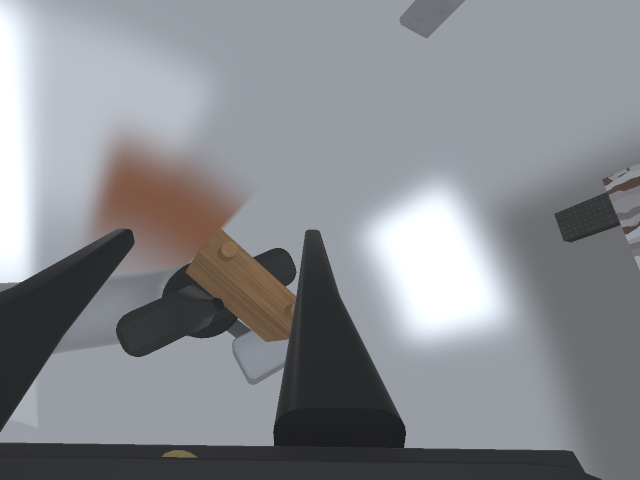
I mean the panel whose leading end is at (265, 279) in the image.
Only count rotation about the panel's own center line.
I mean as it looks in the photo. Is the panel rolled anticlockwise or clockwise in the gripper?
anticlockwise
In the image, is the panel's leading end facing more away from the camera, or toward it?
toward
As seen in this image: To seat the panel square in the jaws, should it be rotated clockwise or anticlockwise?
clockwise
